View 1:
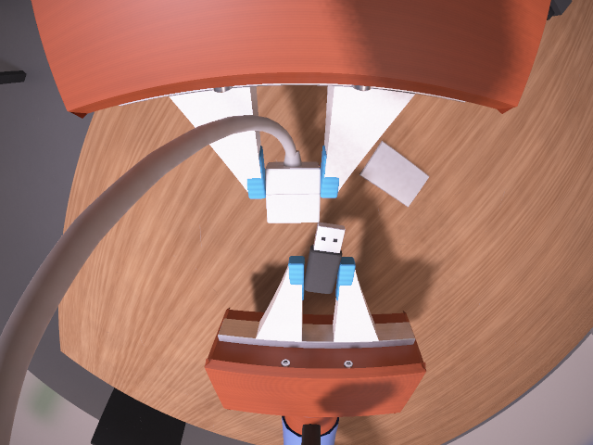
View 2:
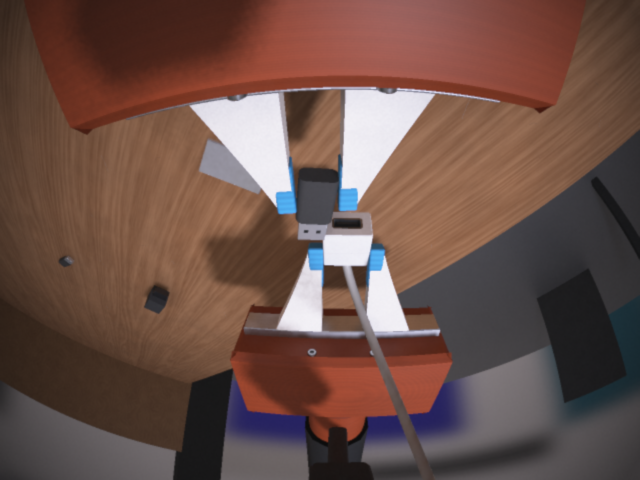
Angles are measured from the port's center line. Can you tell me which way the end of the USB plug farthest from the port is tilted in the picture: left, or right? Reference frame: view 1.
Left

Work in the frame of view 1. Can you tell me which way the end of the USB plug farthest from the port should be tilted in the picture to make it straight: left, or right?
Right

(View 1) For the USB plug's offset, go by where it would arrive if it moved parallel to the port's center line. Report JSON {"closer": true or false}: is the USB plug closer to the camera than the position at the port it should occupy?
{"closer": true}

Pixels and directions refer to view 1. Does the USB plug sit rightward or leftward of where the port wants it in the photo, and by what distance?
Rightward, 17.1 mm
